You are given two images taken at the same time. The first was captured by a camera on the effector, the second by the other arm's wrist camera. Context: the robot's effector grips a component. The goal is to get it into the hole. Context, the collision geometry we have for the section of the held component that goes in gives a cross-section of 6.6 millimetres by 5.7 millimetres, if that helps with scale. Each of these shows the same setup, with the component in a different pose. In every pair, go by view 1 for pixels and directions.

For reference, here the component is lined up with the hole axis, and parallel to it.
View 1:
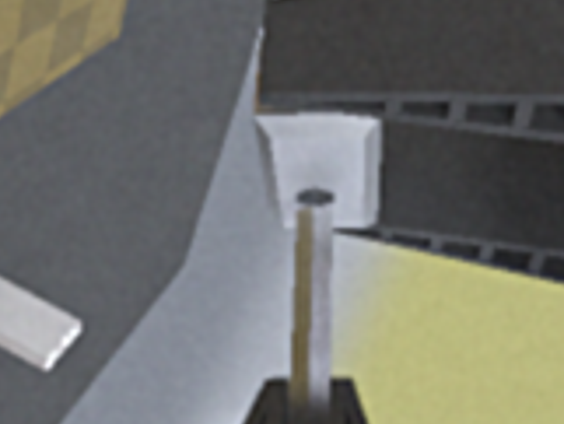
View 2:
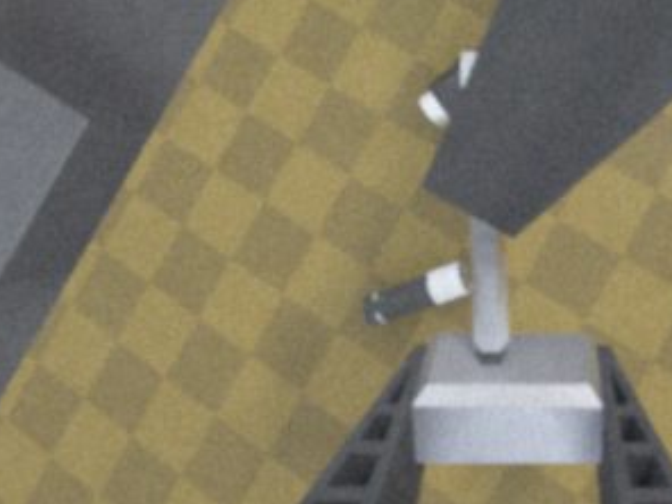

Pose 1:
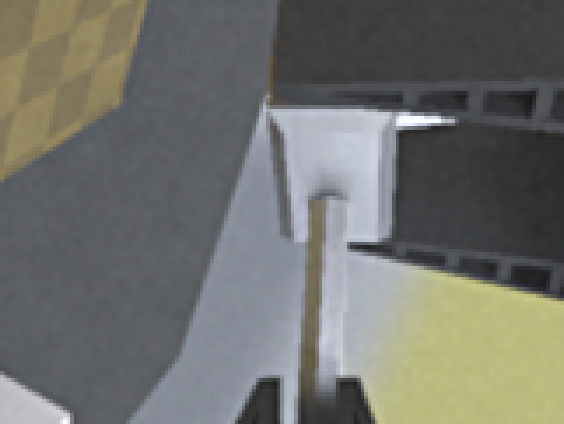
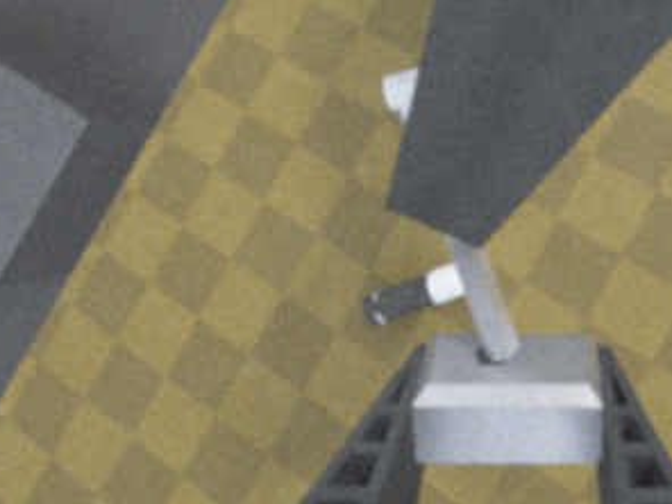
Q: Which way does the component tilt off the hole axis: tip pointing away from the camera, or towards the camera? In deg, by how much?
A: towards, 17°
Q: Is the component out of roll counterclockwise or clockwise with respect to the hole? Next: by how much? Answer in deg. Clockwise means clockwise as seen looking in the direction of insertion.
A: counterclockwise, 3°
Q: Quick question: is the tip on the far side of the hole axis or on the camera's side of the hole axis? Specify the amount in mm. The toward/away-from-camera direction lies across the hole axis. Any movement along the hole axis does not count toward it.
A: camera's side, 2.5 mm
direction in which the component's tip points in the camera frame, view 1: [0.04, -0.87, 0.49]

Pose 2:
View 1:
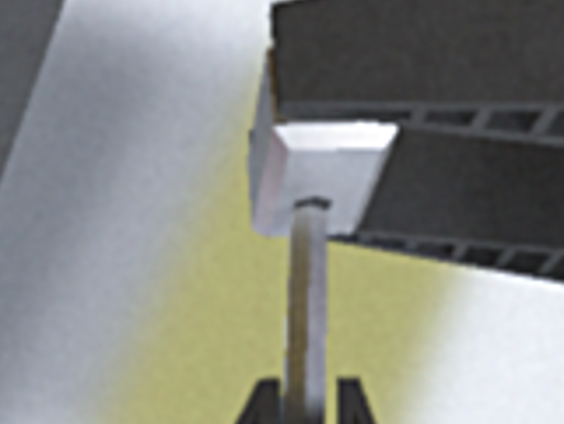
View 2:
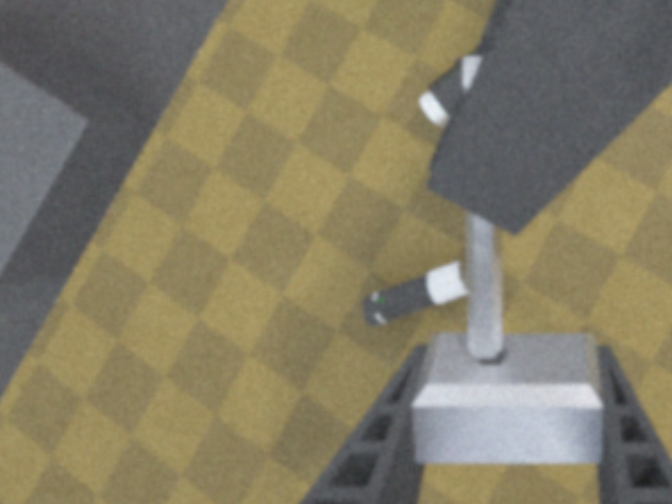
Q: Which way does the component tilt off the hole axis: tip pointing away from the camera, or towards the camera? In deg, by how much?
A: away, 2°
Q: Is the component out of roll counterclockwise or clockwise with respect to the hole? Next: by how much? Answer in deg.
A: counterclockwise, 2°
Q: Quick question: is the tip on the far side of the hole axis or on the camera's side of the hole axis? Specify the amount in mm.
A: far side, 1.2 mm
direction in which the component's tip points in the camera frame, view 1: [0.00, -0.76, 0.65]

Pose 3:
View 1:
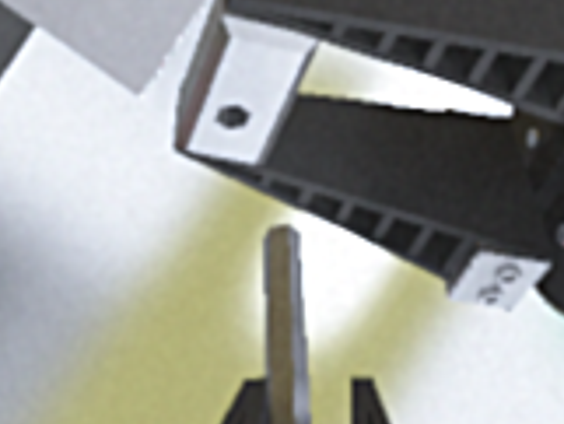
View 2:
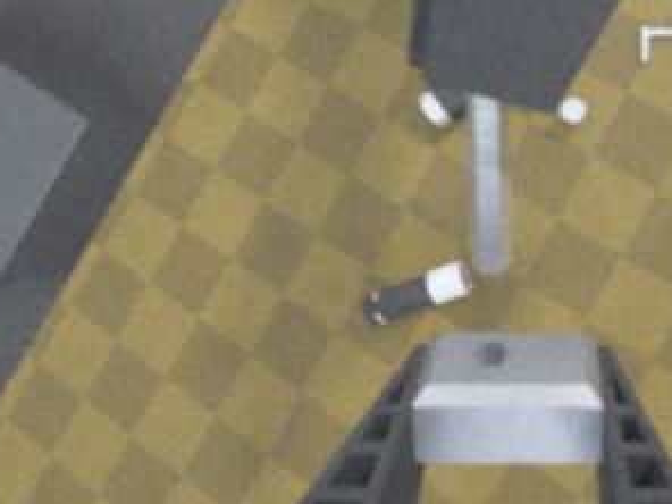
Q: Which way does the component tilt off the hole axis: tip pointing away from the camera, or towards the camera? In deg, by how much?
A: 0°
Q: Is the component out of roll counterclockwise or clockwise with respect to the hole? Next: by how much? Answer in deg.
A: counterclockwise, 1°
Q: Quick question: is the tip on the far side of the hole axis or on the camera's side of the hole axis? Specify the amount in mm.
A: far side, 1.3 mm
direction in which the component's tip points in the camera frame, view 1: [-0.08, -0.60, 0.79]

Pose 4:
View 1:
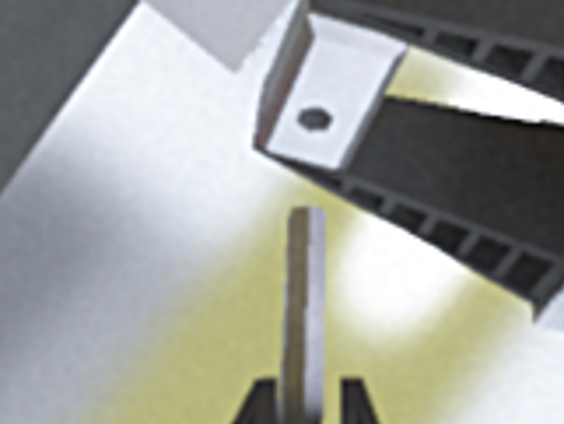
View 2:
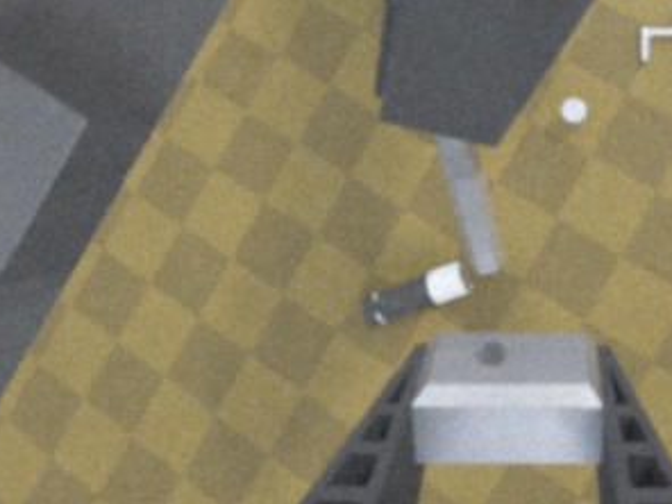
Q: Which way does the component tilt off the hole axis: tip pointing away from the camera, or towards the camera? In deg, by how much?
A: towards, 11°
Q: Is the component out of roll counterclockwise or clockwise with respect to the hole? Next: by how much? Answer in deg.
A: counterclockwise, 8°
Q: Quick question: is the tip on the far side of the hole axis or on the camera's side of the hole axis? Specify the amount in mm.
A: far side, 0.1 mm
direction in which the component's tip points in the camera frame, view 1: [0.00, -0.76, 0.65]

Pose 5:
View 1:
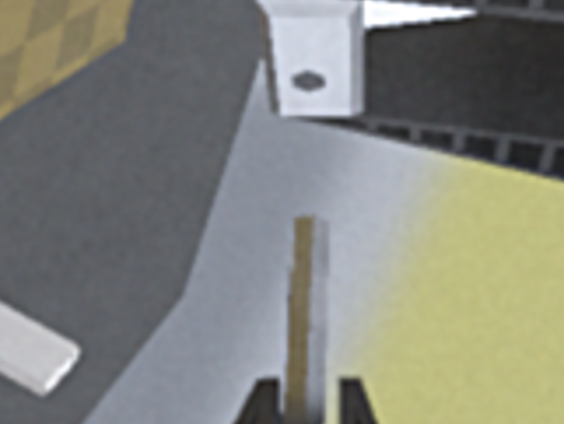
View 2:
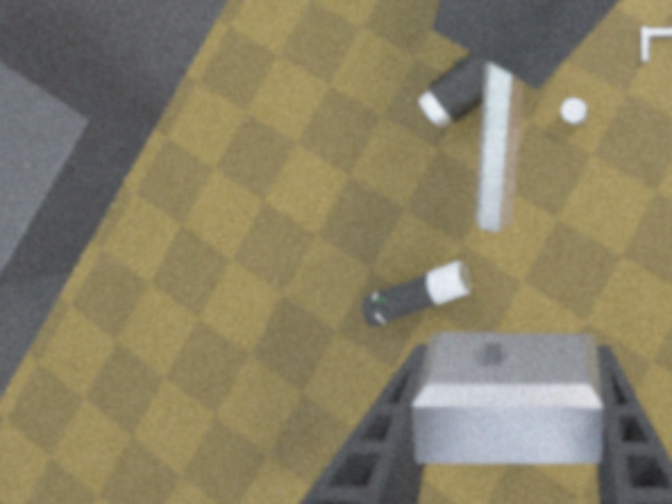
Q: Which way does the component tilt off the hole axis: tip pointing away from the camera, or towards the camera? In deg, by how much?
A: away, 5°
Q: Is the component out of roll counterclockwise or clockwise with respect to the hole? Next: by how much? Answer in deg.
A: clockwise, 11°
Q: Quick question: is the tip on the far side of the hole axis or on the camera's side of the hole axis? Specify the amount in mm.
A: camera's side, 1.2 mm
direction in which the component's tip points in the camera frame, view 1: [0.00, -0.68, 0.74]
